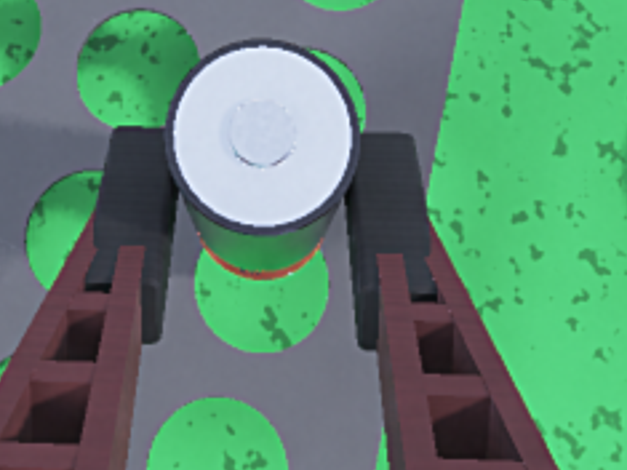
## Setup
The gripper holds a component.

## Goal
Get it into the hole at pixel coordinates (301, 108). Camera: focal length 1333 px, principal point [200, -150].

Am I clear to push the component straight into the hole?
No. Swing the component's rear end 3.2° toward the top of the picture, pivoting on its bottom. Shift the component 7.1 mm right and 19.1 mm toward the top of the picture. Then push it straight in.

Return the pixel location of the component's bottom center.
[261, 210]

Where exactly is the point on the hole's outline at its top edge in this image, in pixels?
[299, 46]

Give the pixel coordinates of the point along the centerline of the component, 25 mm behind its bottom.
[261, 189]

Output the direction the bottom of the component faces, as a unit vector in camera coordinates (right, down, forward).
[0.04, 0.37, 0.93]

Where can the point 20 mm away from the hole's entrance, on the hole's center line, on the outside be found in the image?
[303, 77]

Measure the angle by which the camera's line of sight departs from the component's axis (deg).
6.4

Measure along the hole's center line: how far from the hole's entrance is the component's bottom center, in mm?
Unclear when looking along the axis: roughly 8 to 32 mm. A side view would help.

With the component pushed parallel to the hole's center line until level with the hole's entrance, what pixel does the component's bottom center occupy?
[262, 223]

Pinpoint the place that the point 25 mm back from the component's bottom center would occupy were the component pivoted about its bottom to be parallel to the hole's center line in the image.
[258, 178]

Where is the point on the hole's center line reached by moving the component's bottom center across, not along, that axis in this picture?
[302, 88]
